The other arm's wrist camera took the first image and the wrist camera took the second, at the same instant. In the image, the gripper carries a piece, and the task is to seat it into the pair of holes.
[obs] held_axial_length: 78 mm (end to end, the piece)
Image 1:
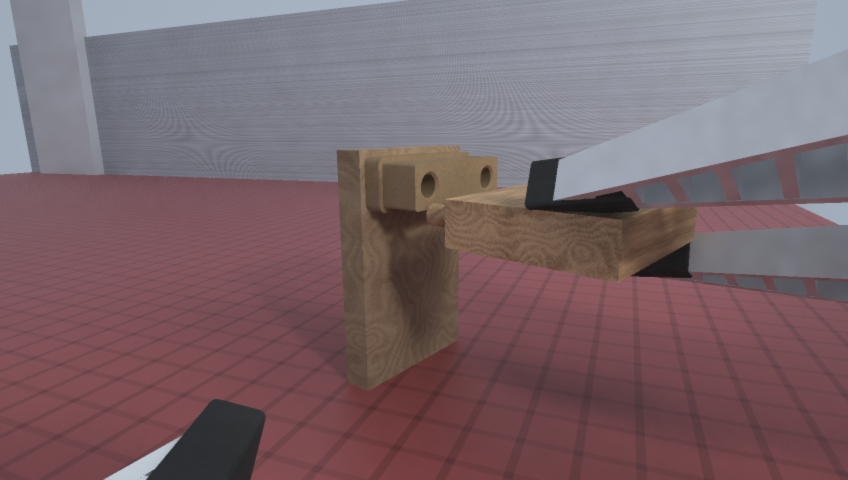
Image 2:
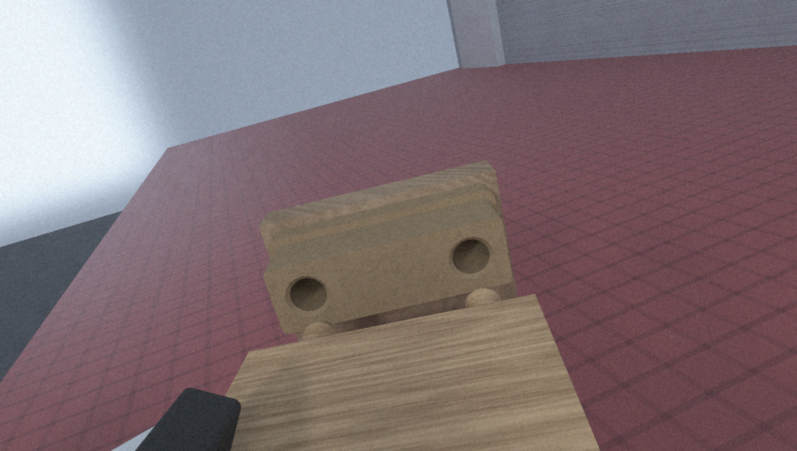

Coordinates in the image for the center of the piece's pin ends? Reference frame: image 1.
[466, 207]
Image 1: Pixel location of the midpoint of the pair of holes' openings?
[460, 181]
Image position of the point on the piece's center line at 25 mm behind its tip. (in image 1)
[518, 213]
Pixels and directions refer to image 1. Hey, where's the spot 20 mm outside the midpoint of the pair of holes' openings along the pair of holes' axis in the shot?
[503, 184]
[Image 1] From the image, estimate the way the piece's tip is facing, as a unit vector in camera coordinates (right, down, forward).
[-0.72, -0.15, 0.68]
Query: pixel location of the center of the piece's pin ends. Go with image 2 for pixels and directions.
[400, 319]
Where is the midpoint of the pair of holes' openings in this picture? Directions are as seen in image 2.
[389, 277]
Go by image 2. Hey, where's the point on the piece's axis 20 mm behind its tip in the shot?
[395, 369]
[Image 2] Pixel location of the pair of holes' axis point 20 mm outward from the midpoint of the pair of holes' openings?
[391, 318]
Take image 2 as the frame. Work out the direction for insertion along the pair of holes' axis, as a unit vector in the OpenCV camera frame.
[-0.04, -0.33, 0.94]
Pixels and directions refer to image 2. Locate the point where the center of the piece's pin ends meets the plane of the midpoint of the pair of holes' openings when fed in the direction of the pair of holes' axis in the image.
[399, 313]
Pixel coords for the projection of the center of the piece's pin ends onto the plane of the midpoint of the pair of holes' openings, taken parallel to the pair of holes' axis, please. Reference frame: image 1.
[460, 206]
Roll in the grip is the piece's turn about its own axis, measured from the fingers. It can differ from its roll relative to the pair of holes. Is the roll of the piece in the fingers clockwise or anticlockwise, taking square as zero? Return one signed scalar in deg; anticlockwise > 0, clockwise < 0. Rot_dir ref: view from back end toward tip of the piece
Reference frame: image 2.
30
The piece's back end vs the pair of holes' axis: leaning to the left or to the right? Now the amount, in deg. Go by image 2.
5° left
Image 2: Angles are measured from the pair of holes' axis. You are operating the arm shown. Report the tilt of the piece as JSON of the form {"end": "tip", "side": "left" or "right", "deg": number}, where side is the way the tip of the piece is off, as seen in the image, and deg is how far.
{"end": "tip", "side": "right", "deg": 5}
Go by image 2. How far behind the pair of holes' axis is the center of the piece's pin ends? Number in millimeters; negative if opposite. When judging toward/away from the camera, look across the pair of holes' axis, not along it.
10
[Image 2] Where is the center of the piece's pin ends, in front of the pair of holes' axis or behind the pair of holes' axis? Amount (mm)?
10 mm behind
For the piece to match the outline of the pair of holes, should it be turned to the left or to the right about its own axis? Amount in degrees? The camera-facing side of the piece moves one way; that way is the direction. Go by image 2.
1° right
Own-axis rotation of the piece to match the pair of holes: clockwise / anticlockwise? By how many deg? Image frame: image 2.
1° clockwise
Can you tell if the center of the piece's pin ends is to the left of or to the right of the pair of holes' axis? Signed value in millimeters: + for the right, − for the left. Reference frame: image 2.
2
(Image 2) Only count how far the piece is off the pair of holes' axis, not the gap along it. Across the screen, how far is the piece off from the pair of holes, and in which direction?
2 mm to the right
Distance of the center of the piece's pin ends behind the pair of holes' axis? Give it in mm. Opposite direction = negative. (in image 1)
2
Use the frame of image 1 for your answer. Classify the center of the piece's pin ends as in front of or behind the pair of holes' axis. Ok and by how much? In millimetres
2 mm behind
